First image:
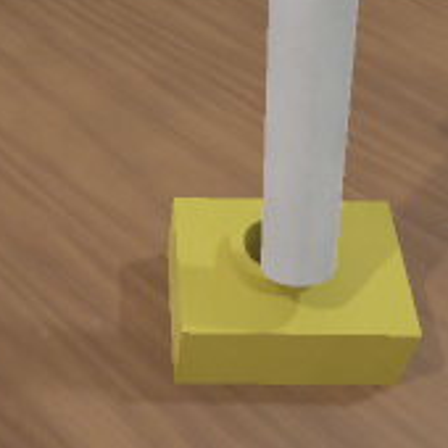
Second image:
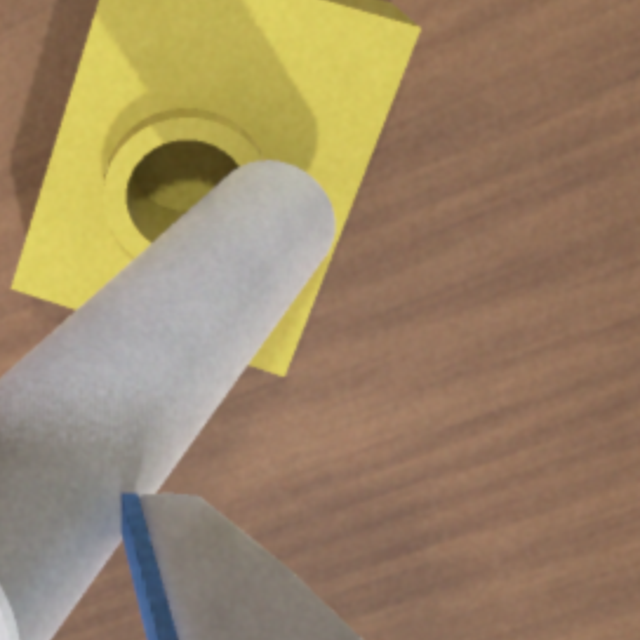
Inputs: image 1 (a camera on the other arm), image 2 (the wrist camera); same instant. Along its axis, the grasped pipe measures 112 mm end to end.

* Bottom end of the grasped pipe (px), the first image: (297, 267)
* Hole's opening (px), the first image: (279, 244)
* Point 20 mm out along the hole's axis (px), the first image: (292, 194)
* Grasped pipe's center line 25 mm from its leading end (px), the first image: (302, 182)
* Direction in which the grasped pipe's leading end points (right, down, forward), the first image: [0.06, 0.82, 0.57]
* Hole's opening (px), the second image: (186, 197)
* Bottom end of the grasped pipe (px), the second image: (272, 219)
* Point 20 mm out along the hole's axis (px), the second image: (189, 239)
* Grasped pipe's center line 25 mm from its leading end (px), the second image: (226, 270)
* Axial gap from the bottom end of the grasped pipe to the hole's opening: 5.7 mm
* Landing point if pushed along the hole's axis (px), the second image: (269, 207)
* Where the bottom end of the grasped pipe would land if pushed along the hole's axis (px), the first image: (294, 280)

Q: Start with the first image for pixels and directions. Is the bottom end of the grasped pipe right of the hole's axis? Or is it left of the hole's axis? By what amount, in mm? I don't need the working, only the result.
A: 6.7 mm right

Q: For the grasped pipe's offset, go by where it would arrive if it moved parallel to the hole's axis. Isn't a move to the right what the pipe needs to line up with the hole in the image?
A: No

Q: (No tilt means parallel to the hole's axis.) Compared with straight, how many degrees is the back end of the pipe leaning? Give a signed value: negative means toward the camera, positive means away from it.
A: +17°

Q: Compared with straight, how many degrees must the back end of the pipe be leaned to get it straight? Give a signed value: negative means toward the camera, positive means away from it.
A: -17°

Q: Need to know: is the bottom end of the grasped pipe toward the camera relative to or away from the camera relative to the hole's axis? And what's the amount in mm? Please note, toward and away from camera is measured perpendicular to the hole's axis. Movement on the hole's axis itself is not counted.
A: 12.0 mm toward

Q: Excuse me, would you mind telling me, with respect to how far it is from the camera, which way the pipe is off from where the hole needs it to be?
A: Too near the camera

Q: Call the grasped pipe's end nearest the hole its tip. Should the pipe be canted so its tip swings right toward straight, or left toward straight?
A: Left

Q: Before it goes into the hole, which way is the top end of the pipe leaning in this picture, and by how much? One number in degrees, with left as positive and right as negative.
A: 11°

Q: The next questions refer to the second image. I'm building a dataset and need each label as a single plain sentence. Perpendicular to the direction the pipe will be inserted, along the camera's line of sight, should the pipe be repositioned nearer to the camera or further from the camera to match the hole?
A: It should be repositioned nearer to the camera.

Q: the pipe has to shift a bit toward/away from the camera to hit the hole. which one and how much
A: toward, 3.9 mm

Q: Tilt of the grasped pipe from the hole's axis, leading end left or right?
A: Right
